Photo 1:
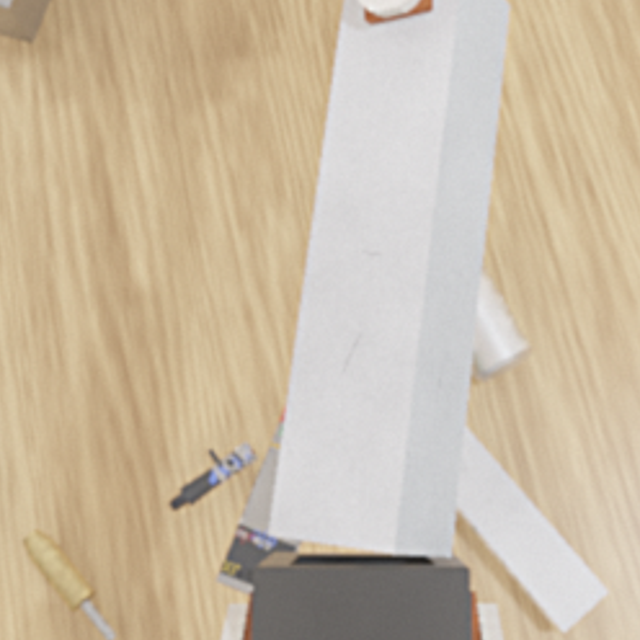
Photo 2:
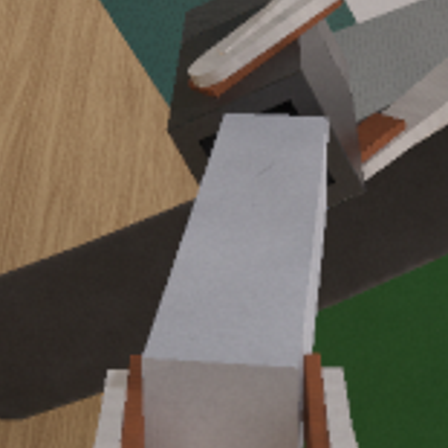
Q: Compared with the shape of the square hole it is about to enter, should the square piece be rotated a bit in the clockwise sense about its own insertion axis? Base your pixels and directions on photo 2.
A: No
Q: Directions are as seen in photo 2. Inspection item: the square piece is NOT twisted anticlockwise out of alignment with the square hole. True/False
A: True
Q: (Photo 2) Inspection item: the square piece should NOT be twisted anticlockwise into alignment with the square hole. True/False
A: False
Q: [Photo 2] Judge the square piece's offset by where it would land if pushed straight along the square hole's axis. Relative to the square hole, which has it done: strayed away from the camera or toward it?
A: toward
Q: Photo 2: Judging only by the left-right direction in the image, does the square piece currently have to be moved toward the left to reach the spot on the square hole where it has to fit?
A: Yes
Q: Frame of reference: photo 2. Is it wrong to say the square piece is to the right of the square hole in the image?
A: No
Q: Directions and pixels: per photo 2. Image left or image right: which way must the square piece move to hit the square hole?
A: Image left
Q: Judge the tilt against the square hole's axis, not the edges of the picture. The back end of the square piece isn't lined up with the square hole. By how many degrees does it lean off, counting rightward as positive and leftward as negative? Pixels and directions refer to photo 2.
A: -4.9°
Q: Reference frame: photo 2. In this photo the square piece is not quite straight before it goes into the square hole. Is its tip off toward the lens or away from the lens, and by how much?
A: Away from the lens, 5.6°
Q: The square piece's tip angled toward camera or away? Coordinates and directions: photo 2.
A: away
